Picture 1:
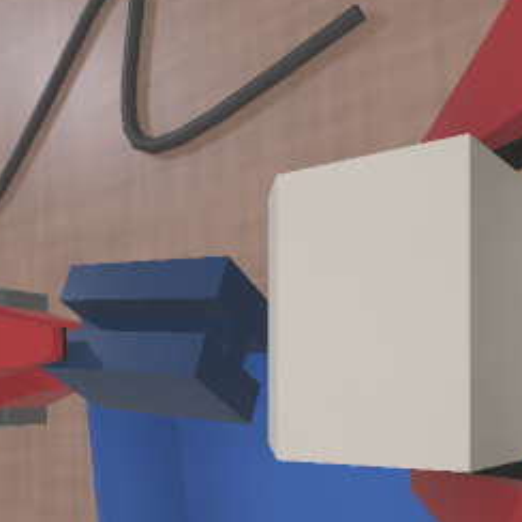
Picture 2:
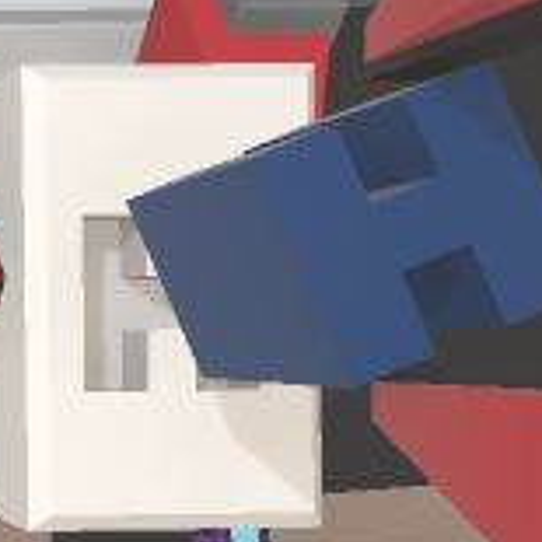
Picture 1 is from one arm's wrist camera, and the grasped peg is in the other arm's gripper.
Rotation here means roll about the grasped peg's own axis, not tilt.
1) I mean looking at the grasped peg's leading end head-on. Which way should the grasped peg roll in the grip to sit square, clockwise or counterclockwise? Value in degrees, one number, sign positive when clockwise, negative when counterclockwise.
-22
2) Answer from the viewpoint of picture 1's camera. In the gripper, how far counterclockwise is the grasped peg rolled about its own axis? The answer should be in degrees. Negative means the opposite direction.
-22
